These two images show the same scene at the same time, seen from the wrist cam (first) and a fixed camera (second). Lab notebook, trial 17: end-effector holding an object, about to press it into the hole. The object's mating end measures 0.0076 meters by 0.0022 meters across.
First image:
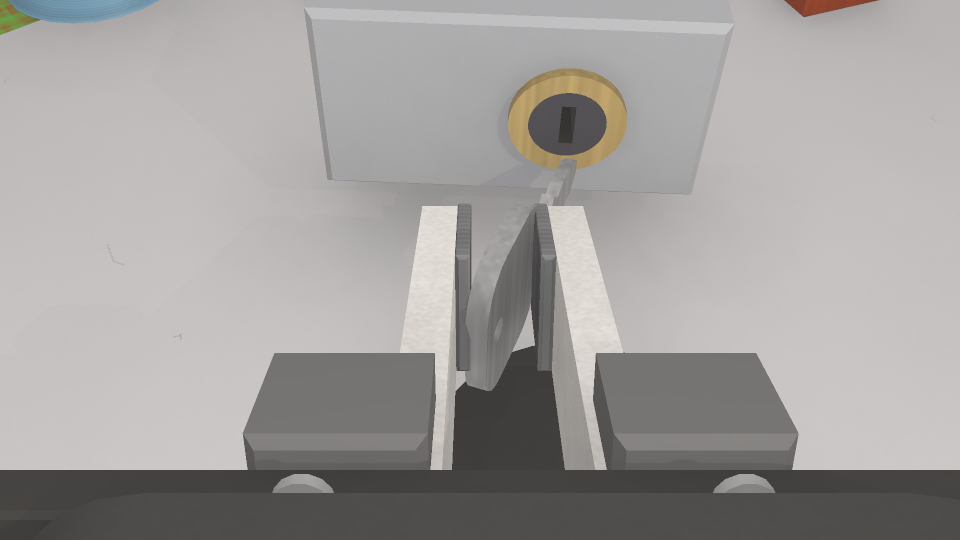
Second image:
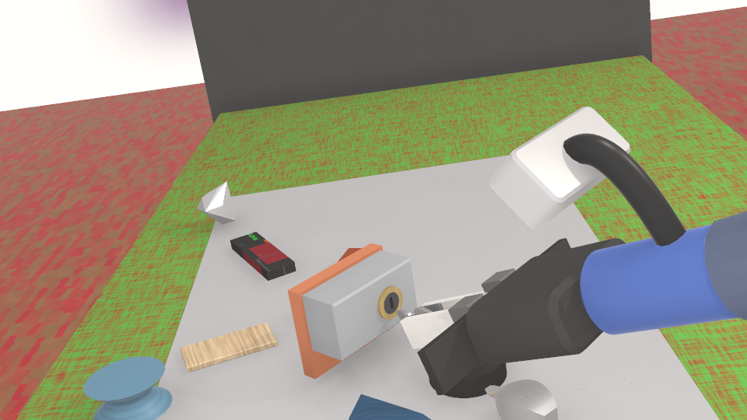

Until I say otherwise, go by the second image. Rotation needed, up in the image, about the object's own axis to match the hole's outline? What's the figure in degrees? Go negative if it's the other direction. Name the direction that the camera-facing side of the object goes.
1

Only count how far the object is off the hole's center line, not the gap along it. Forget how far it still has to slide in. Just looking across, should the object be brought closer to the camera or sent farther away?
closer

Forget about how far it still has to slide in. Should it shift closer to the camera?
Yes

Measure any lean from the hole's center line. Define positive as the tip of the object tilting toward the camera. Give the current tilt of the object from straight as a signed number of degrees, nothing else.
-18

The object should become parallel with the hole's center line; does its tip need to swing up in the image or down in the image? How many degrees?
6 deg down

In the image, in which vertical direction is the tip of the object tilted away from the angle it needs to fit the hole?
Up

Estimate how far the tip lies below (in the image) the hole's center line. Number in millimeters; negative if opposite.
4

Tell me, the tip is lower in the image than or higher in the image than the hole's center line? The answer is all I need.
Lower

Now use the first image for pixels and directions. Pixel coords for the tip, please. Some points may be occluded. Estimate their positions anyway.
(570, 164)

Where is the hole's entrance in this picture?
(567, 125)

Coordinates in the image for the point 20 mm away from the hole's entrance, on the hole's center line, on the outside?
(570, 204)

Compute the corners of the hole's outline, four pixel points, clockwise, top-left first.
(562, 106), (576, 106), (572, 143), (558, 142)

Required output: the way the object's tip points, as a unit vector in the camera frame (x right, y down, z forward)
[0.34, -0.62, 0.71]

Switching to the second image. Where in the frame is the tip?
(398, 312)

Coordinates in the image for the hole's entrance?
(391, 303)

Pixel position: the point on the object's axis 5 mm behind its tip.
(402, 314)

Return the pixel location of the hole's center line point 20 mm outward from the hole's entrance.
(416, 310)

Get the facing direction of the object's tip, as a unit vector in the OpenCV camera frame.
[-0.47, -0.16, 0.87]

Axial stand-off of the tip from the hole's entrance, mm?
4 mm

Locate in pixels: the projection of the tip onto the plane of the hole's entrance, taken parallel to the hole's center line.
(393, 310)

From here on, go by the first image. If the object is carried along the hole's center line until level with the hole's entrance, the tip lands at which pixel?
(569, 150)

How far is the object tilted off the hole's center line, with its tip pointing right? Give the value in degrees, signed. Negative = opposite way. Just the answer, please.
17
